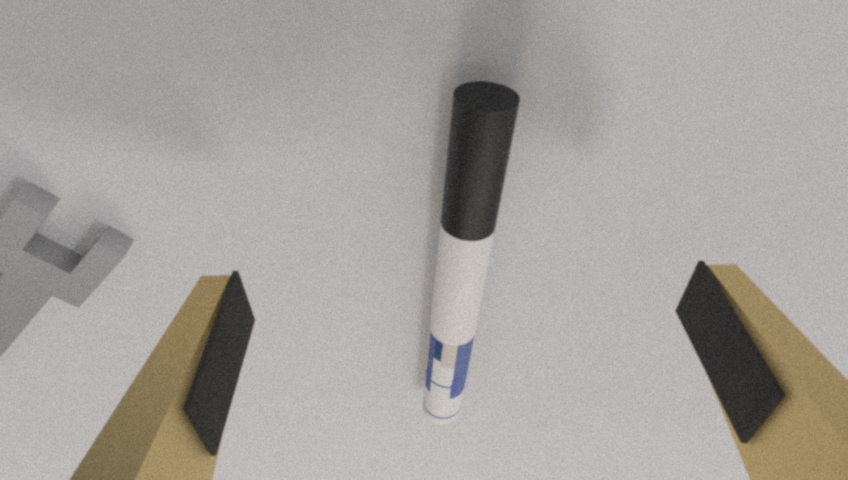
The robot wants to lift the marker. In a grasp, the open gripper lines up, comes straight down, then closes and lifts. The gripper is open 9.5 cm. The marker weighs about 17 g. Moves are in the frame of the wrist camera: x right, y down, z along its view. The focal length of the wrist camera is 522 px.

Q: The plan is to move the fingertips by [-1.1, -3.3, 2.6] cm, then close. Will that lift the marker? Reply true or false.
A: true

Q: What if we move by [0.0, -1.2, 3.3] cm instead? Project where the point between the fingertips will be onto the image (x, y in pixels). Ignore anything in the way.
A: [457, 236]

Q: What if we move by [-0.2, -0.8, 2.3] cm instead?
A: [453, 251]
